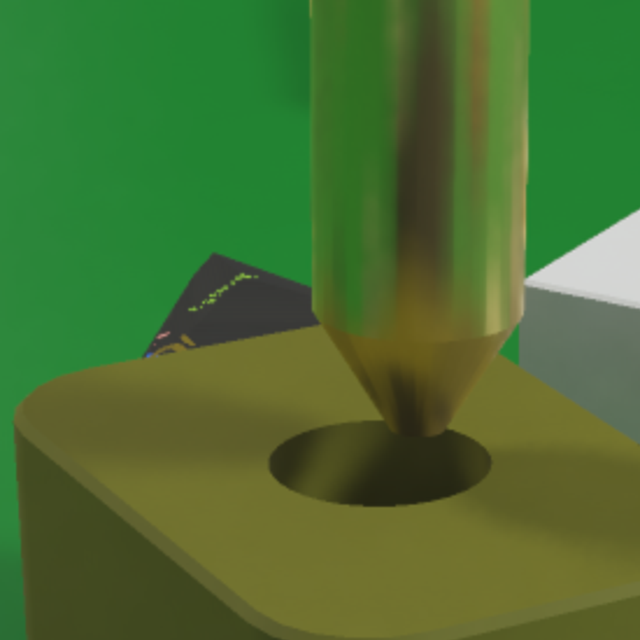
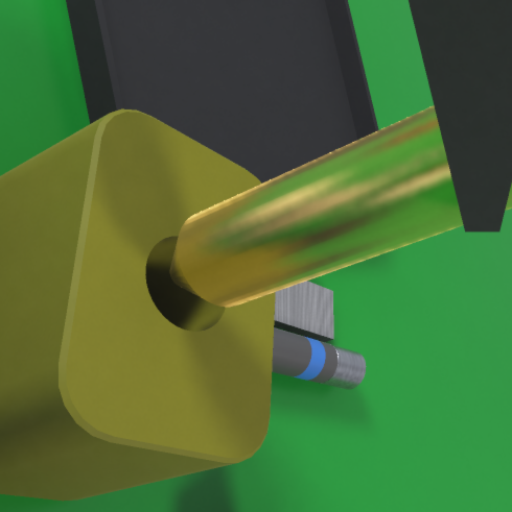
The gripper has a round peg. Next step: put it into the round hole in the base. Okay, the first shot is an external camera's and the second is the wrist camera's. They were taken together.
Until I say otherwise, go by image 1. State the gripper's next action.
Tilt the round peg's tail end 2° towards the camera, pivoting on its tip. Move the round peg 3.6 mm left and 2.1 mm towards the camera. Then slide it straight in.
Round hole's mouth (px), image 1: [380, 462]
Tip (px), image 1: [417, 427]
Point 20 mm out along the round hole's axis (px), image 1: [377, 268]
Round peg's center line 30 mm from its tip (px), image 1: [419, 129]
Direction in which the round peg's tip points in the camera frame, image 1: [-0.06, 0.91, 0.40]
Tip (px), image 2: [181, 274]
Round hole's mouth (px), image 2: [188, 283]
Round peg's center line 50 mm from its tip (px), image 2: [358, 202]
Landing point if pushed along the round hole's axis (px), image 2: [172, 277]
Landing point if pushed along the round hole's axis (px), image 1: [417, 453]
